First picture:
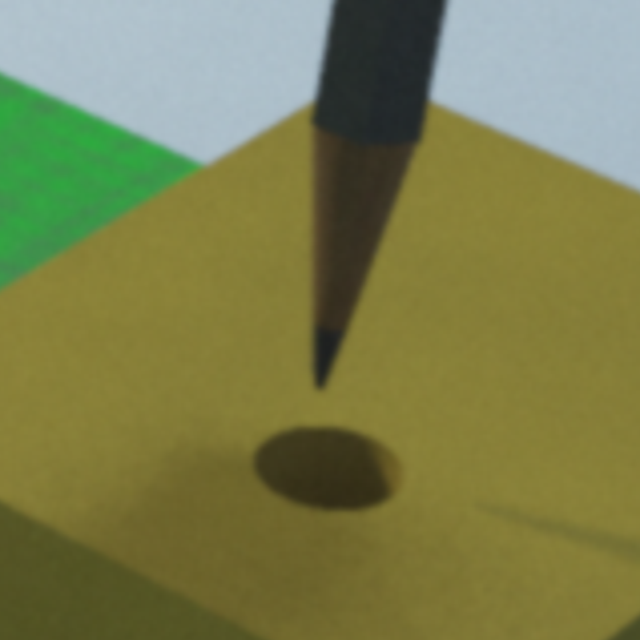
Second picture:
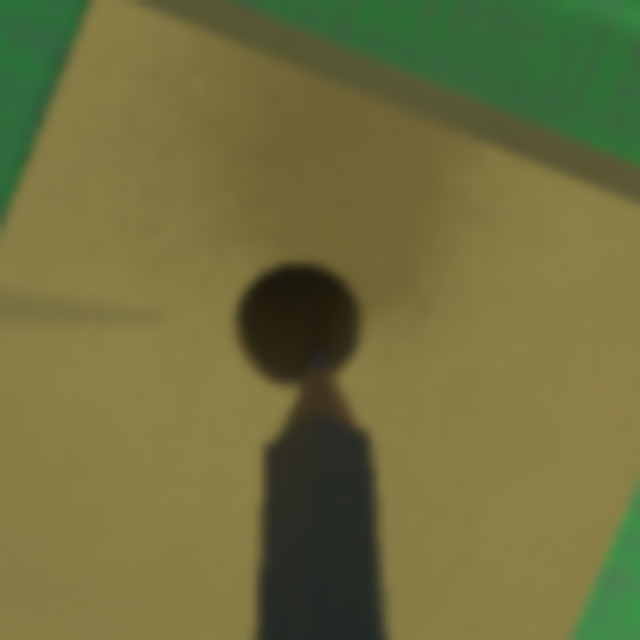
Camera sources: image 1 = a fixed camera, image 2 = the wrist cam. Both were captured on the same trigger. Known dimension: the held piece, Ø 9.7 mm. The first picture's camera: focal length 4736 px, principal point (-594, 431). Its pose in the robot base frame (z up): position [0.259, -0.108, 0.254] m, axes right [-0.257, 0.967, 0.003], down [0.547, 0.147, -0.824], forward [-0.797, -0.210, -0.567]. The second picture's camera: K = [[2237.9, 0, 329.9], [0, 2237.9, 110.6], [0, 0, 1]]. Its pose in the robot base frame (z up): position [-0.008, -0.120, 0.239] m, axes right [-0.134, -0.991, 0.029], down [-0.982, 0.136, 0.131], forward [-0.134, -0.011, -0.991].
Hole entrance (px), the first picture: (328, 468)
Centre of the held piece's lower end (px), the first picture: (319, 387)
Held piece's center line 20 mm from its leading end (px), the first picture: (361, 154)
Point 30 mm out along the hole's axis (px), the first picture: (373, 140)
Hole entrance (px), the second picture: (298, 325)
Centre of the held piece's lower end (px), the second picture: (320, 358)
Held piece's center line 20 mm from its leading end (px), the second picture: (321, 452)
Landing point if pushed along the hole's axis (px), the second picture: (318, 342)
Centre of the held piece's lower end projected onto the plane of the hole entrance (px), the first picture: (310, 452)

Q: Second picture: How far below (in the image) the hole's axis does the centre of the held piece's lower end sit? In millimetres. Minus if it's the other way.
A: 1.6

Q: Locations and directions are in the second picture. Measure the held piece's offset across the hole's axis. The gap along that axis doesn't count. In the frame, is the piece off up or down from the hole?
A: down

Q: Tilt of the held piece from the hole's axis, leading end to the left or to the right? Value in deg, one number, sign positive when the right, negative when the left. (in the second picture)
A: 1

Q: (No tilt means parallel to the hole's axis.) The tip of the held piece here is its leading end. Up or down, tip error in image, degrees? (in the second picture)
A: Up 8°

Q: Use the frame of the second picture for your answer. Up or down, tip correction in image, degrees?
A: Down 8°

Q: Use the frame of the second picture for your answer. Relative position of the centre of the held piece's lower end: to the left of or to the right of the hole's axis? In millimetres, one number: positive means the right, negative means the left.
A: 1.8

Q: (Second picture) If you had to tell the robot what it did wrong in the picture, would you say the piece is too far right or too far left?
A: I'd say it's too far right.

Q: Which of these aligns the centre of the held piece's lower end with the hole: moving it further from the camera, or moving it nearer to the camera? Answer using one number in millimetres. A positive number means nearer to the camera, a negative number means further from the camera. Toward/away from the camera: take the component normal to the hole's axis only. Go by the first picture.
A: 1.9
